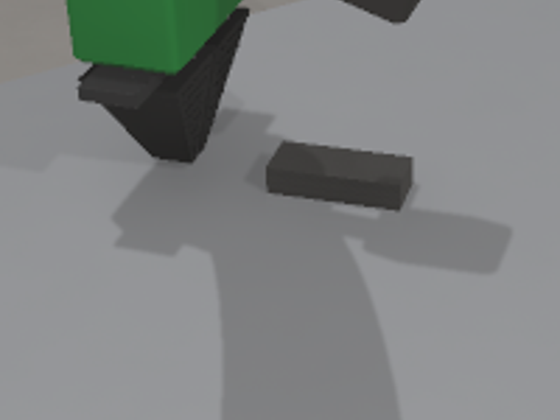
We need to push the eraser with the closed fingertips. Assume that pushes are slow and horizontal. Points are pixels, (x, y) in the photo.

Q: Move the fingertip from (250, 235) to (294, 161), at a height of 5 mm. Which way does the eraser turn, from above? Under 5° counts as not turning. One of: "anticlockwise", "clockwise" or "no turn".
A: clockwise
